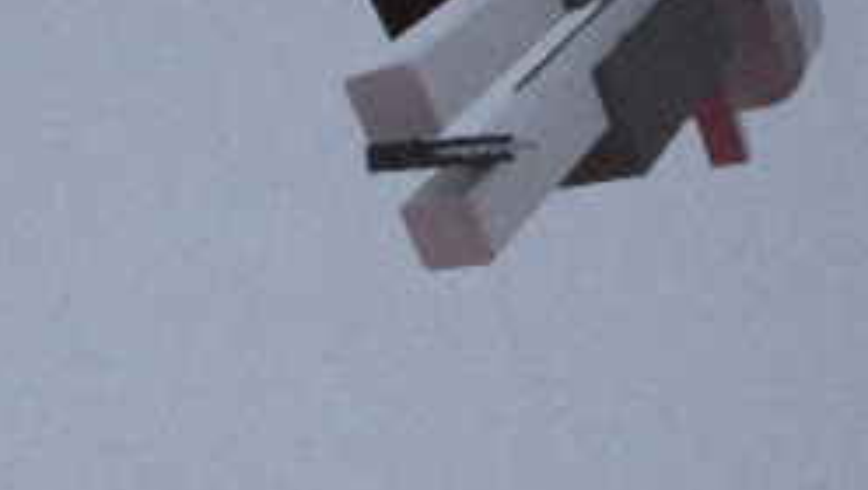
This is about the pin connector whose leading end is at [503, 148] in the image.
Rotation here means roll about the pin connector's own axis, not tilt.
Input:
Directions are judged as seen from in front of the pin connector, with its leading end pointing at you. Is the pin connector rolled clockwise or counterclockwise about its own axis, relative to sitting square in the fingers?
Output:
Clockwise
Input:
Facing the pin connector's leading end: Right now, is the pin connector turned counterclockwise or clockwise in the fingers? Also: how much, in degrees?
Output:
Clockwise, 23°
